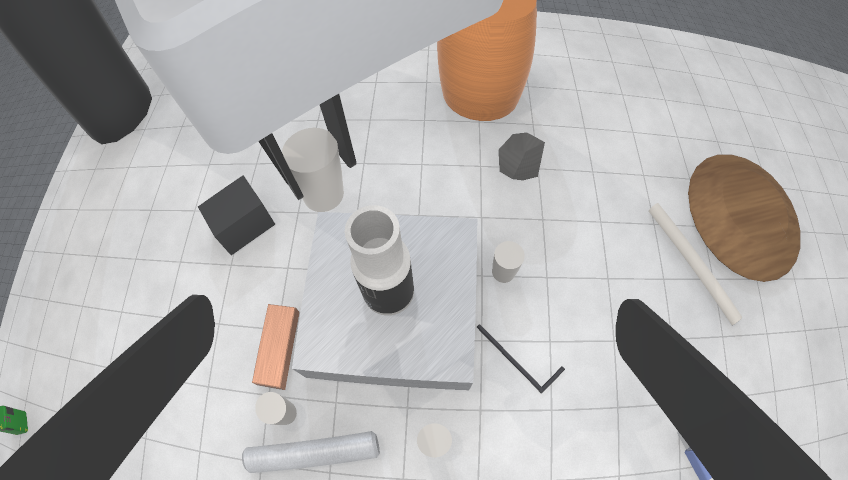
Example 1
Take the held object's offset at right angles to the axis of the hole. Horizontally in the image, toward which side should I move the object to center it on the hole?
The right.
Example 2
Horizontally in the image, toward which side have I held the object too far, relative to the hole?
The left.
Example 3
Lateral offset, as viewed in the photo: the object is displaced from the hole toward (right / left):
Left
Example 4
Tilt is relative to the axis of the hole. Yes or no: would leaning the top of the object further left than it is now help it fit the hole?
yes
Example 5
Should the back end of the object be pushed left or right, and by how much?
Left, 2°
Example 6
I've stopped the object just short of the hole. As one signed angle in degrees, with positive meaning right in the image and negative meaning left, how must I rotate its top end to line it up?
-2°
